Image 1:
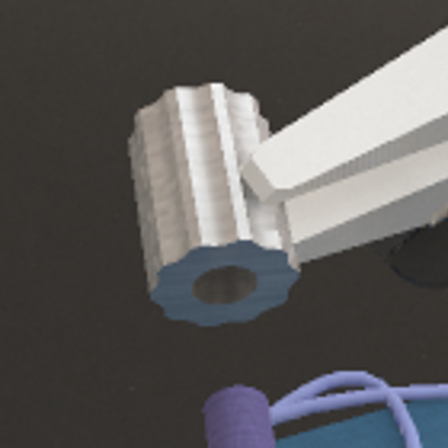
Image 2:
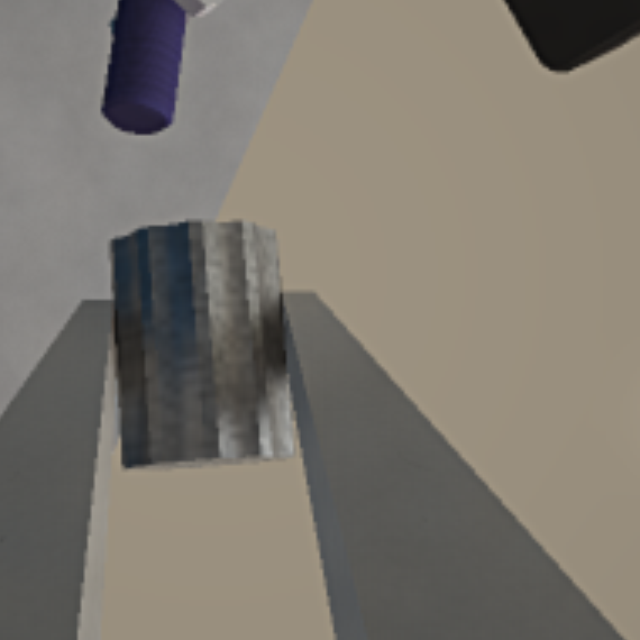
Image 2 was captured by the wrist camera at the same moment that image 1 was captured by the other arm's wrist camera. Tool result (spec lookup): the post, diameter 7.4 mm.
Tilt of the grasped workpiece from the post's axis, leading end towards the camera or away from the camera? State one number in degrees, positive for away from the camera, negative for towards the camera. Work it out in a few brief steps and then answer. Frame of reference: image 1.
Leading end at x=224, y=285
20 mm back along its center line: x=201, y=150
If it were straight, that would be at x=208, y=178
The difference has a component of 32.6 px towards the camera
At about 6.7 px/mm, that's 32.6 / 6.7 = 4.9 mm
Its tail end leans asin(4.9 / 20) = 14° that way, so its leading end points away from the camera
Answer: 14

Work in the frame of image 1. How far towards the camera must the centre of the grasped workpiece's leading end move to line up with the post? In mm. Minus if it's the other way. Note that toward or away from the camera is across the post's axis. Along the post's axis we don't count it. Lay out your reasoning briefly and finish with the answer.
Image 1: leading end at x=224, y=285, post at x=235, y=404
Image 2: leading end at x=192, y=241, post at x=136, y=119
Let g be the gap along the axis, d the offset away from image 1's camera, and s the offset to the right in image 1
s ≈ 0.9 mm
In image 1 it looks 13.7 mm out along the axis: 0.75 g - 0.66 d = 13.7
In image 2 it looks 7.4 mm across the axis (right is positive): -0.84 d + 0.54 s = 7.4
Solving: g = 11.0 mm, d = -8.2 mm
Answer: -8.2
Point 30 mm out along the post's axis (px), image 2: x=96, y=402
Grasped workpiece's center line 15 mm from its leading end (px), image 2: x=203, y=387
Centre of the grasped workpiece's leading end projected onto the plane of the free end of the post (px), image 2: x=203, y=147
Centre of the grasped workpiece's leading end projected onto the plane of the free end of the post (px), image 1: x=235, y=354
